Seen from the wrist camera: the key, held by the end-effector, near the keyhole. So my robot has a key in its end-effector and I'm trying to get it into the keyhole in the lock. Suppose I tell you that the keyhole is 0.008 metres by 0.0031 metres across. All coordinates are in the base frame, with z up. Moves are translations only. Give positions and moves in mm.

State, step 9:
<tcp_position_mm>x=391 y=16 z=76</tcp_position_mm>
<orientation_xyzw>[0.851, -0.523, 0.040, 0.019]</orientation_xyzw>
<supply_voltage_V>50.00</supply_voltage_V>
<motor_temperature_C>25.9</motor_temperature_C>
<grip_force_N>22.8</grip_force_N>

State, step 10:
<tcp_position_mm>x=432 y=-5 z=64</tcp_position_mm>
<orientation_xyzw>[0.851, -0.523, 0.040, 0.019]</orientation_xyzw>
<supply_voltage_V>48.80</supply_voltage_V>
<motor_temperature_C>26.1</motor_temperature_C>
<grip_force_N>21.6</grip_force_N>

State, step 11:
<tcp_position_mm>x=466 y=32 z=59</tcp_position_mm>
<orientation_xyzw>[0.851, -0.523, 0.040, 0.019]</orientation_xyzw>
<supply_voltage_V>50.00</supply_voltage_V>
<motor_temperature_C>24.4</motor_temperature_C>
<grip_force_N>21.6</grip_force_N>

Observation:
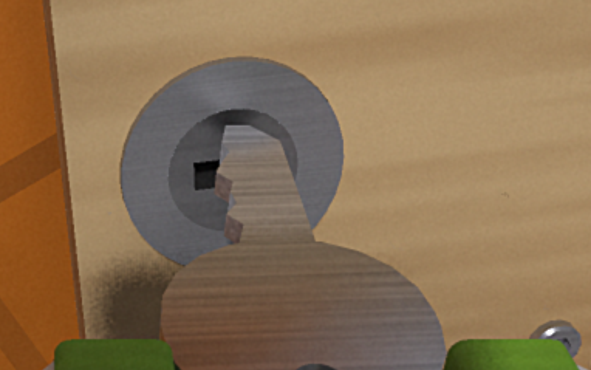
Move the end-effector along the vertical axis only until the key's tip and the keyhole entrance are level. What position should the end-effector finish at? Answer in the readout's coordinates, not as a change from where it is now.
x=466 y=32 z=57
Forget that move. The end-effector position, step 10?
x=432 y=-5 z=64
